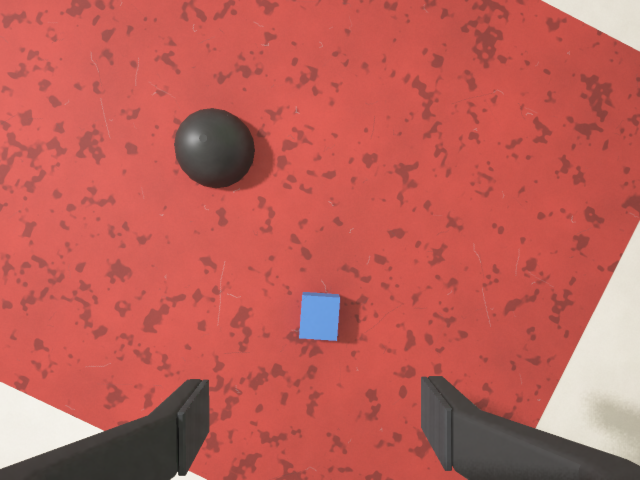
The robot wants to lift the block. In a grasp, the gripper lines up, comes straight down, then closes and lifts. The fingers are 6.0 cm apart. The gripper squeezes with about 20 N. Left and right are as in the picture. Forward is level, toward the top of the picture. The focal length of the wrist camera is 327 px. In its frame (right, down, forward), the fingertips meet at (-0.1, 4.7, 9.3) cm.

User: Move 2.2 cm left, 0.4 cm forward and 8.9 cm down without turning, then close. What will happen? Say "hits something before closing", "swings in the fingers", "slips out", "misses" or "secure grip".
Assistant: hits something before closing

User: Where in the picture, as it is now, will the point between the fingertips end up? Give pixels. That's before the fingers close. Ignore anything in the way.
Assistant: (275, 314)

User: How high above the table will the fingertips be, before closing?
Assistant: 0.4 cm

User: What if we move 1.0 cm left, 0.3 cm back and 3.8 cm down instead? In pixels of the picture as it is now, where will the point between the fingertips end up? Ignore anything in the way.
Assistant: (289, 362)

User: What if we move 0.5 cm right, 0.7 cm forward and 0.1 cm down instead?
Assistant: (333, 376)

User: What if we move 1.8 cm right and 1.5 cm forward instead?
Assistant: (379, 351)

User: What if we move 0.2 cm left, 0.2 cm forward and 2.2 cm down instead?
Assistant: (310, 365)
